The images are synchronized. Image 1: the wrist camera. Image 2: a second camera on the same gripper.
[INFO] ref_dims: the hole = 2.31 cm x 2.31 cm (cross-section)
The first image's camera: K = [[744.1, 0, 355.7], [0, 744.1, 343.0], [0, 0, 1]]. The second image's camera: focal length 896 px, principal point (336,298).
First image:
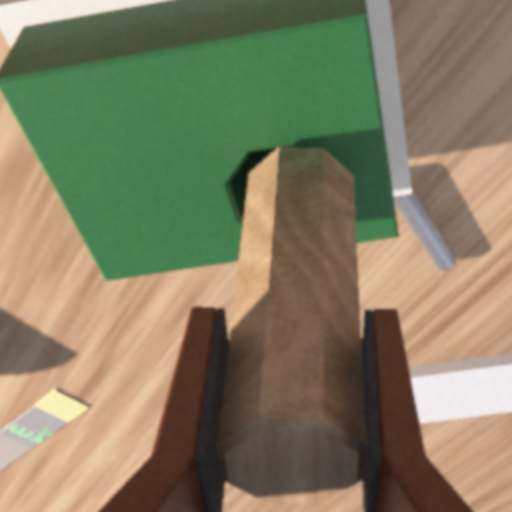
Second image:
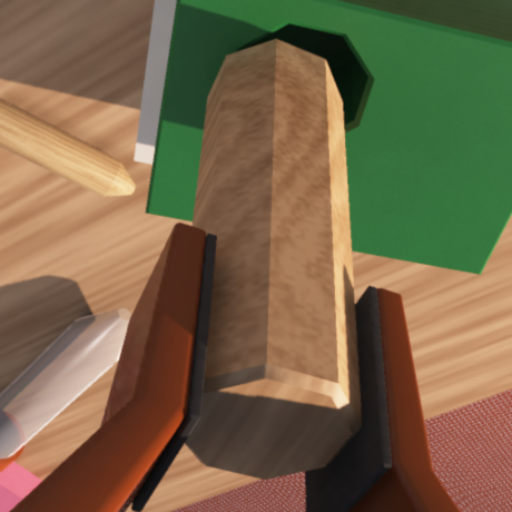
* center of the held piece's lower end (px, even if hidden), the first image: (301,189)
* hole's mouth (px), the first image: (284,194)
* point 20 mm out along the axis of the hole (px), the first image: (283,252)
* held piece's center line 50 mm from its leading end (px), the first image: (296,354)
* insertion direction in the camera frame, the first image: [-0.05, -0.74, 0.67]
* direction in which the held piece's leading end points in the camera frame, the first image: [-0.03, -0.73, 0.69]
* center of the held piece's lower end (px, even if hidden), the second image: (275,95)
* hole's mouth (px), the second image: (300,88)
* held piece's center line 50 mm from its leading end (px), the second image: (269,294)
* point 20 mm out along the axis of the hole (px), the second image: (299,154)
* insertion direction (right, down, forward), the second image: [-0.02, -0.71, 0.71]
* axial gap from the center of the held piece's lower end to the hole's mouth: 1.3 mm
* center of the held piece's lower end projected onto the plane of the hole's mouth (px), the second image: (275,91)
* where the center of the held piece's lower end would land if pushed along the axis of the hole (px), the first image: (301,185)
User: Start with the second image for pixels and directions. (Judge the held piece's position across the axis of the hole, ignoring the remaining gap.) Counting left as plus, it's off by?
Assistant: 4.5 mm
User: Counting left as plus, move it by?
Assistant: -4.5 mm
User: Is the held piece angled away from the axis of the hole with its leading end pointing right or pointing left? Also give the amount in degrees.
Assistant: left, 0.6 deg
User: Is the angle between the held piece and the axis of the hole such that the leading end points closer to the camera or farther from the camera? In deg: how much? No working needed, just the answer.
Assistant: closer, 1.5 deg
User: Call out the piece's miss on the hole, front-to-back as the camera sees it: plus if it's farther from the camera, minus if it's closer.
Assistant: +0.8 mm
